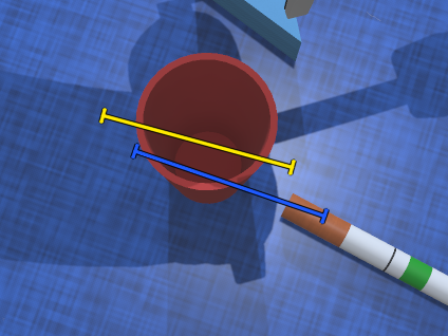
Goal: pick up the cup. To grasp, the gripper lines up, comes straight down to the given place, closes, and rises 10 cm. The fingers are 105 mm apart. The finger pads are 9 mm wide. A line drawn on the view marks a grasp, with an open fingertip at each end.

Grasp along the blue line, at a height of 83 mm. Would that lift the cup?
No.
